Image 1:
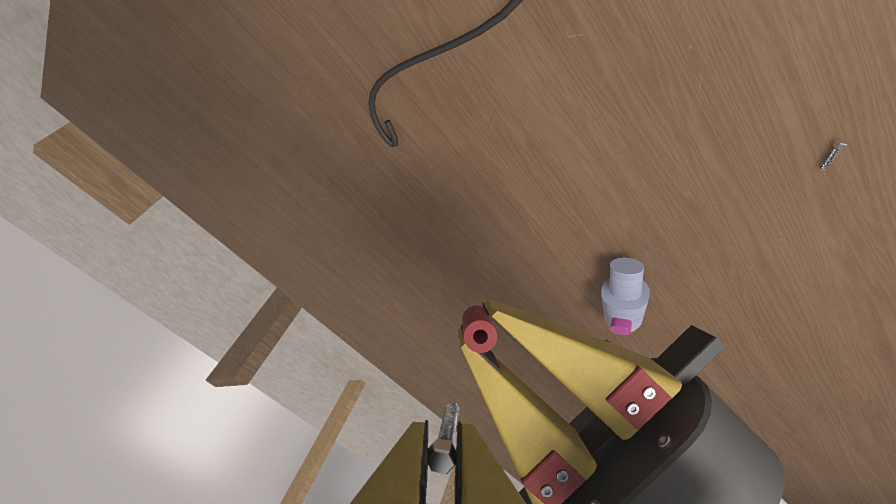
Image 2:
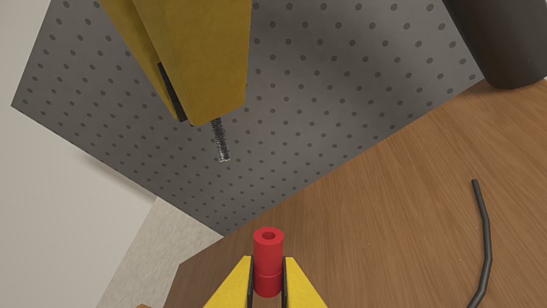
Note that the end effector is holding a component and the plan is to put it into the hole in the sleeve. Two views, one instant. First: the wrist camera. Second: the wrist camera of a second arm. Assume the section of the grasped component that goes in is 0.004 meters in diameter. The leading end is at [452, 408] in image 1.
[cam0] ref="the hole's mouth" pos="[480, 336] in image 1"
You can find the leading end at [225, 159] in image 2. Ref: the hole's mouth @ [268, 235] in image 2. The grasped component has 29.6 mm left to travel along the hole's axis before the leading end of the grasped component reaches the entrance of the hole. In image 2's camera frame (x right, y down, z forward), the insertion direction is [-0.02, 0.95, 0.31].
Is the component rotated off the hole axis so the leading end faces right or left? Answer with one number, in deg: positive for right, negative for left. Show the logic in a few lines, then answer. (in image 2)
Leading end at [225, 159]
10 mm back along its center line: [218, 130]
If it were straight, that would be at [224, 130]
The difference has a component of 6.1 px left
At about 3.16 px/mm, that's 6.1 / 3.16 = 1.9 mm
Its tail end leans asin(1.9 / 10) = 11° that way, so its leading end points right
=> 11

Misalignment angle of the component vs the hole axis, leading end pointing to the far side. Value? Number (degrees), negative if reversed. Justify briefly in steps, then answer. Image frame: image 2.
If it were straight, the component would be seen about 71° from end-on
It's seen about 73° from end-on
Its tail end leans 73 - 71 = 2° to the far side, so its leading end points to the near side
=> -2

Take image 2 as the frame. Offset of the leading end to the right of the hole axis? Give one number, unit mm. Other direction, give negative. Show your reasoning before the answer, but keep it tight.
Leading end at [225, 159], hole at [268, 235]
Gap along the axis ≈ 29.6 mm
Pushed straight in, it lands at [227, 236]
Its miss has a component of 40.8 px left
Scale that way ≈ 2.73 px/mm
Offset = 40.8 / 2.73 = 14.9 mm
=> -14.9
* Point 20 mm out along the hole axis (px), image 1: [485, 356]
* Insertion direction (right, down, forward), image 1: [0.02, -0.10, 0.99]
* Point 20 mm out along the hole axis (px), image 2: [269, 185]
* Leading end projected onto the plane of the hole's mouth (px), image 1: [452, 369]

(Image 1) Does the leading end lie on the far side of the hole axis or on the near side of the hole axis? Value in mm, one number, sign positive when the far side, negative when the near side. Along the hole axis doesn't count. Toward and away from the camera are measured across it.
10.4
